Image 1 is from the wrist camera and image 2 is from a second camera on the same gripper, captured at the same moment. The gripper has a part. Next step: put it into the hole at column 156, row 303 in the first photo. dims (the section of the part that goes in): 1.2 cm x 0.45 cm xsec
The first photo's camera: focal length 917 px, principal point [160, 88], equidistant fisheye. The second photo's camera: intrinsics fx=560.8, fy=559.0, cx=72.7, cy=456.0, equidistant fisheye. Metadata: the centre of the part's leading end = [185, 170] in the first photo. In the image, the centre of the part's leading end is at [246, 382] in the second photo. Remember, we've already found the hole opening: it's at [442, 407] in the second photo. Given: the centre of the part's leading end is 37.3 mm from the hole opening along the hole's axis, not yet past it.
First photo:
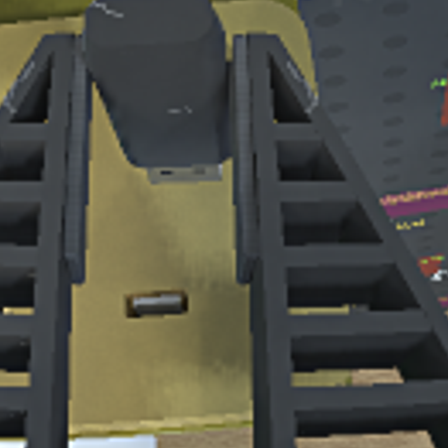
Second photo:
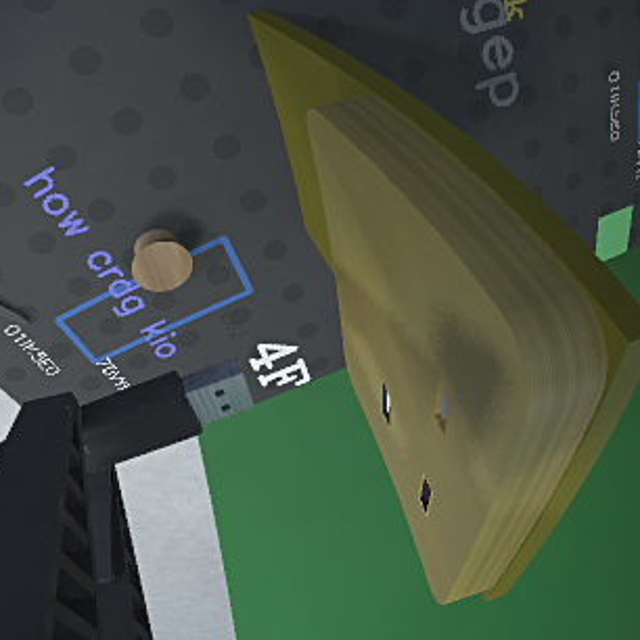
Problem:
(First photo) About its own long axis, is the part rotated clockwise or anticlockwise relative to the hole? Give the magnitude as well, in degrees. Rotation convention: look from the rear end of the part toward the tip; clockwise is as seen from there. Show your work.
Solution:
Across its tip, its midline runs from [150, 172] to [221, 168]
Matched to the hole, that would run from [150, 174] to [221, 166]
So it's rolled about 4° clockwise
Answer: Clockwise, 4°

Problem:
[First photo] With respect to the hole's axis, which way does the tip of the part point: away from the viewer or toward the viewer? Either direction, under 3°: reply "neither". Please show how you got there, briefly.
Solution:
Tip at [185, 170]
50 mm back along its center line: [150, 28]
If it were straight, that would be at [160, 13]
The difference has a component of 11.4 px toward the viewer
At about 7.2 px/mm, that's 11.4 / 7.2 = 1.6 mm
Its rear end leans asin(1.6 / 50) = 2° that way, so its tip points away from the viewer
Answer: neither

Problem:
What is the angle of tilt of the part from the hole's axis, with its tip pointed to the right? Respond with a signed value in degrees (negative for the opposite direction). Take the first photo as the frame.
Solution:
2

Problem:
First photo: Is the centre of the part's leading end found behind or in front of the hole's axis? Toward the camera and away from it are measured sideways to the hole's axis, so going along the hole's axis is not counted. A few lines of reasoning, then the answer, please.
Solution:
The first photo: tip at [185, 170], hole at [156, 303]
The second photo: tip at [246, 382], hole at [442, 407]
Let g be the gap along the axis, d the offset away from the first photo's camera, and s the offset to the right in the first photo
s ≈ 11.4 mm
In the first photo it looks 18.9 mm out along the axis: 0.25 g + 0.96 d - 0.12 s = 18.9
In the second photo it looks 35.1 mm out along the axis: 0.95 g + 0.22 d - 0.24 s = 35.1
Solving: g = 37.2 mm, d = 11.4 mm
Answer: Behind

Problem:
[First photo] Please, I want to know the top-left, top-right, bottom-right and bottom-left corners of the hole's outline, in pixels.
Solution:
[124, 293], [186, 288], [188, 313], [125, 318]

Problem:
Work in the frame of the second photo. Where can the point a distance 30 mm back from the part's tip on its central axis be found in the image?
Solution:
[109, 432]

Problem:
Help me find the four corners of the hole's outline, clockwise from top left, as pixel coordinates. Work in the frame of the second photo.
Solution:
[439, 377], [450, 397], [443, 435], [434, 415]

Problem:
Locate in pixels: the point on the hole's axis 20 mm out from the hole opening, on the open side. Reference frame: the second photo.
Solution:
[352, 435]

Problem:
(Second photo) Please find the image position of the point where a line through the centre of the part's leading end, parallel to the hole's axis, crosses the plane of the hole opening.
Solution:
[417, 329]

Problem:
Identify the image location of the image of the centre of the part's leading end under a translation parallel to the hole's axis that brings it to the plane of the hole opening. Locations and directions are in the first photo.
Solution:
[197, 237]
